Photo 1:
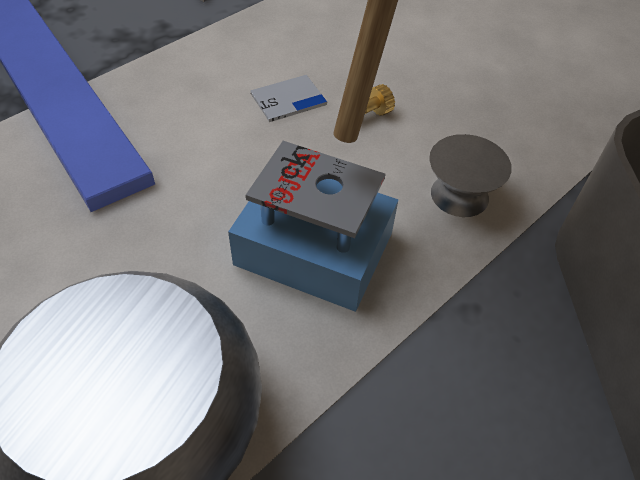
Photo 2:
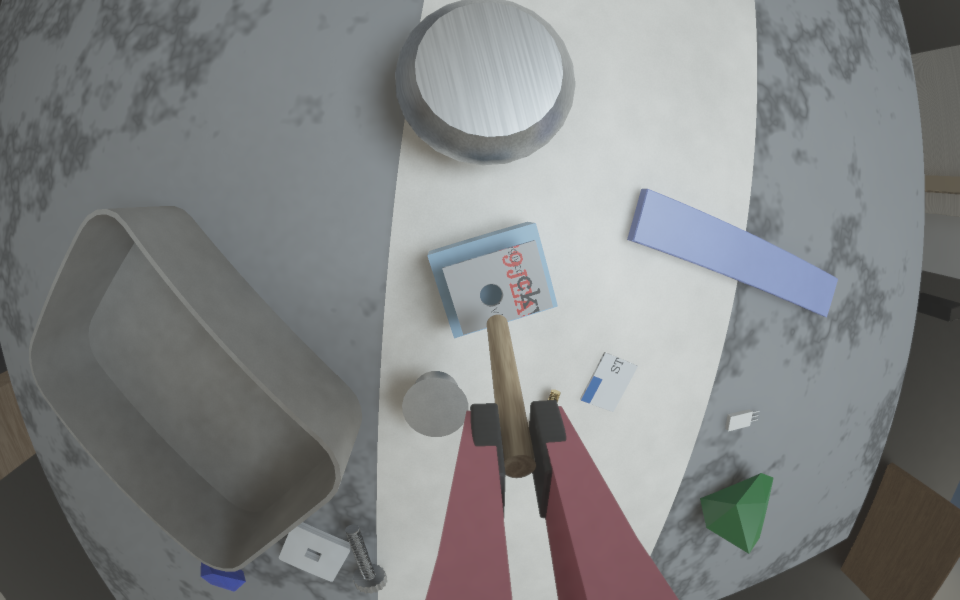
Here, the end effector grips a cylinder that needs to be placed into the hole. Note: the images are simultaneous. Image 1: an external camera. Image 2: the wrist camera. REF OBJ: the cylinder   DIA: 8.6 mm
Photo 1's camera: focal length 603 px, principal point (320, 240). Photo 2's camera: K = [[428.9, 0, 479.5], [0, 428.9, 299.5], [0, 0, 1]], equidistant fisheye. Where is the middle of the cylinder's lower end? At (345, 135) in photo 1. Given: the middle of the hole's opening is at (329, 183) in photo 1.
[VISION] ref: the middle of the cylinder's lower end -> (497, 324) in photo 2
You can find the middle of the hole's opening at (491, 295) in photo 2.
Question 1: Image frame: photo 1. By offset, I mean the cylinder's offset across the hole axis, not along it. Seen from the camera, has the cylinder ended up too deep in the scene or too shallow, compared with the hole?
Too deep
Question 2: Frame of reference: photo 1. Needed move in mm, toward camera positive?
7.0 mm
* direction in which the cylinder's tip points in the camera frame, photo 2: [-0.04, -0.41, 0.91]
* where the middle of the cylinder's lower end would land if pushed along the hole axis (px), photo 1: (342, 170)
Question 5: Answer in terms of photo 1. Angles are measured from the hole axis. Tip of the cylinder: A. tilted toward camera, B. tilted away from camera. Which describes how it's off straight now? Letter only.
A
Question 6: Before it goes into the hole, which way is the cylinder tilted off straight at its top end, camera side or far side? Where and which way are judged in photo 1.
Far side
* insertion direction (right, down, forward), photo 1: [-0.03, 0.61, 0.79]
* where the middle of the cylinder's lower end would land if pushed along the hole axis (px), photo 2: (492, 313)
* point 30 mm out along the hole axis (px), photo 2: (499, 311)
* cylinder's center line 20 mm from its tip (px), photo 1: (359, 84)
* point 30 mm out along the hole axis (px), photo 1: (333, 120)
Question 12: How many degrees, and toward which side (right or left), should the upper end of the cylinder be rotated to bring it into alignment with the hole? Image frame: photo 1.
9° to the left
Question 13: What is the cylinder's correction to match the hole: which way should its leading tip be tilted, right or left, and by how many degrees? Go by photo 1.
Right, 9 degrees
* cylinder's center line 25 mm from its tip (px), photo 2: (502, 357)
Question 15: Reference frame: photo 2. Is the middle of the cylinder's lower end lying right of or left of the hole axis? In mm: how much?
0.6 mm right
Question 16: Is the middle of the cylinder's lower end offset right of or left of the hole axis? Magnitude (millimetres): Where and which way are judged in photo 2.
0.6 mm right
